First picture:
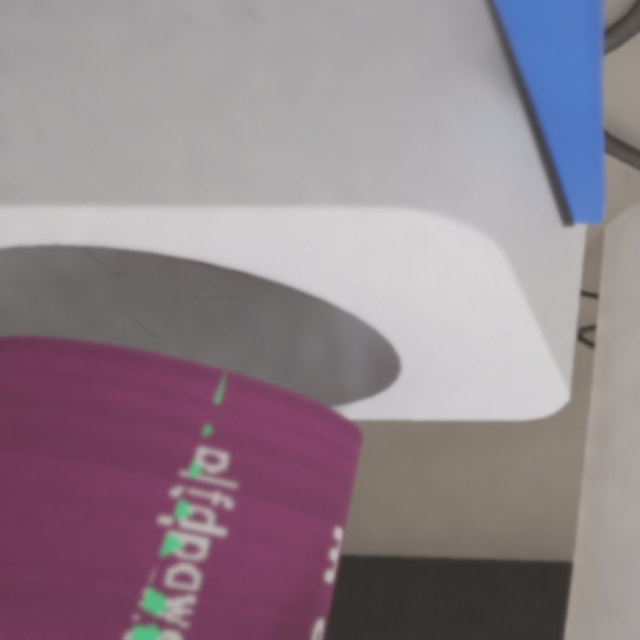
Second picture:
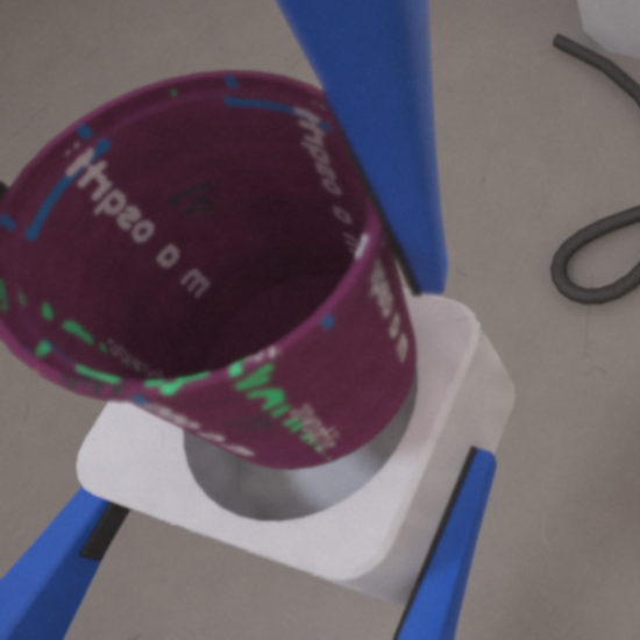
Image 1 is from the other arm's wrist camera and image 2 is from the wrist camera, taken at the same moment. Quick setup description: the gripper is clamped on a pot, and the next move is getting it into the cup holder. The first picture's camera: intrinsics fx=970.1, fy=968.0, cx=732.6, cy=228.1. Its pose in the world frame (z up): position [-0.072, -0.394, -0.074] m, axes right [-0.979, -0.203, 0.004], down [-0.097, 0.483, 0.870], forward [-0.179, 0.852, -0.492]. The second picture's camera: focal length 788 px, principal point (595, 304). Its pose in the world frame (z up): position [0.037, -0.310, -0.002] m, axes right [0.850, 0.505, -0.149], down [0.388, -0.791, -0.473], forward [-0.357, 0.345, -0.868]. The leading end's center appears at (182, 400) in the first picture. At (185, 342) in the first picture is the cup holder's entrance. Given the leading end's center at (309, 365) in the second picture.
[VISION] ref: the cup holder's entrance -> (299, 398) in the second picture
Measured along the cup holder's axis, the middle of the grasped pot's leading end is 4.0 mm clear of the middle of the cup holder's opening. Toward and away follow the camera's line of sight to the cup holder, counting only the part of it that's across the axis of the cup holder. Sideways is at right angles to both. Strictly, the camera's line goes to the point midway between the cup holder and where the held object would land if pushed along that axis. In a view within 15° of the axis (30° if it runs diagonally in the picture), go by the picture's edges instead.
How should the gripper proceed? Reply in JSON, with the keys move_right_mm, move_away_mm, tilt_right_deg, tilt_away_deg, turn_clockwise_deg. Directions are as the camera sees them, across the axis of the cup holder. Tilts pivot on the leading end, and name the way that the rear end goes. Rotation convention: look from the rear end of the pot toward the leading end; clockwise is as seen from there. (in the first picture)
{"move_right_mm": -1.1, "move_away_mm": -4.5, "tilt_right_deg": 4, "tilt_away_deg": -6, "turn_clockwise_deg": 0}
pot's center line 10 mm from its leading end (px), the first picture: (139, 508)
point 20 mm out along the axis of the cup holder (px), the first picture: (114, 571)
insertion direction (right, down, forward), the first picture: [0.01, -0.87, 0.49]
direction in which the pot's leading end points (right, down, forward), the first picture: [0.12, -0.89, 0.45]
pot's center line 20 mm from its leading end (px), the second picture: (258, 301)
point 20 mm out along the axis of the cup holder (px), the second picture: (231, 343)
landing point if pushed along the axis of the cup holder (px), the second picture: (320, 375)
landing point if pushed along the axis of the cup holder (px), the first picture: (194, 360)
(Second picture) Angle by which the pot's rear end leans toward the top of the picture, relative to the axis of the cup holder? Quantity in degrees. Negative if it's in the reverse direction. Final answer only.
5
